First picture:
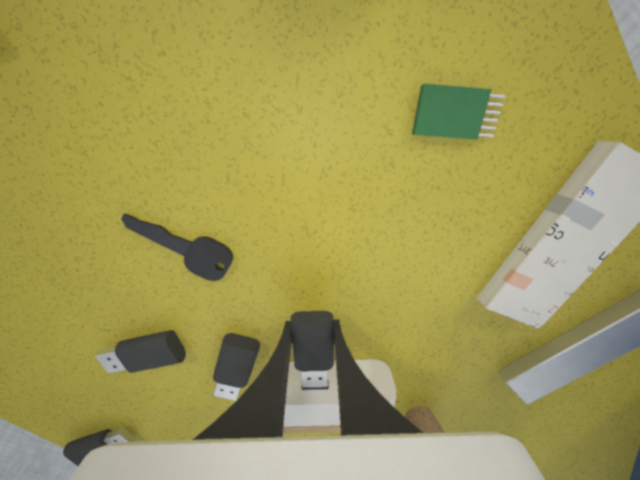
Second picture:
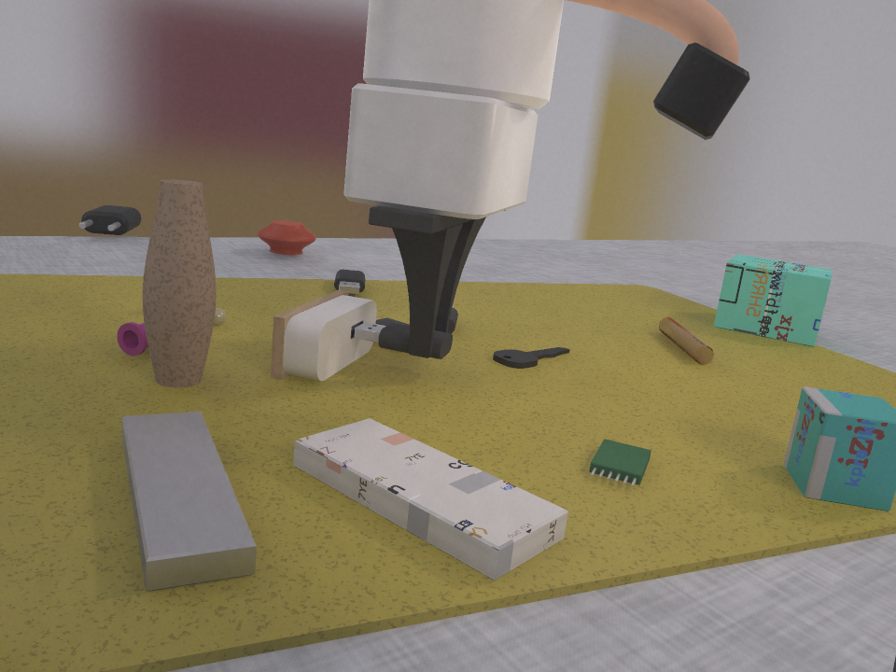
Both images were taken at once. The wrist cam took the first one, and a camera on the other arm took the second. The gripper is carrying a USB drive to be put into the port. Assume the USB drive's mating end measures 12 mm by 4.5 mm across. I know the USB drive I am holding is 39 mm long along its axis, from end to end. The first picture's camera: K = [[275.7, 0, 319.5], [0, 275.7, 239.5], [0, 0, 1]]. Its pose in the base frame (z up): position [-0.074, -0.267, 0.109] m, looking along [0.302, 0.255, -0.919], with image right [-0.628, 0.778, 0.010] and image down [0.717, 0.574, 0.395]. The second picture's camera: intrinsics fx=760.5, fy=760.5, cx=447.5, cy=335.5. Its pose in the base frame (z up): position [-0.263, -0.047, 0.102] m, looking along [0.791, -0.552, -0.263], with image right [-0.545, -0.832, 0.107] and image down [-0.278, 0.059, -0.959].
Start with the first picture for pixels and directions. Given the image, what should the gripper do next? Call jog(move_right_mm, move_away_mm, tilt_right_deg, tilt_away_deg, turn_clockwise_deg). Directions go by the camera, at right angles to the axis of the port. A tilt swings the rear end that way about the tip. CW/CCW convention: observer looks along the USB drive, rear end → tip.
jog(0.0, 0.1, 0, 0, 0)
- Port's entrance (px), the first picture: (315, 384)
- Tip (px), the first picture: (315, 383)
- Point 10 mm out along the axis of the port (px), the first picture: (314, 369)
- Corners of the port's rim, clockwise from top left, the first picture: (302, 380), (328, 379), (328, 388), (301, 389)
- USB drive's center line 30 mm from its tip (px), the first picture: (312, 333)
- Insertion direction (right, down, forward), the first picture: [0.03, 0.92, 0.40]
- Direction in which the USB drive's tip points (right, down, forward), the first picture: [0.03, 0.92, 0.39]
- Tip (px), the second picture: (359, 329)
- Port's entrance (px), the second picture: (357, 329)
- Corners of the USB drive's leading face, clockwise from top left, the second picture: (354, 327), (365, 321), (364, 331), (353, 337)
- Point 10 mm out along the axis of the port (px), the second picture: (378, 333)
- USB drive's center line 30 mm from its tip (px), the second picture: (425, 342)
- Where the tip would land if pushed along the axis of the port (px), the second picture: (357, 329)
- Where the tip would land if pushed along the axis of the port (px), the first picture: (315, 384)
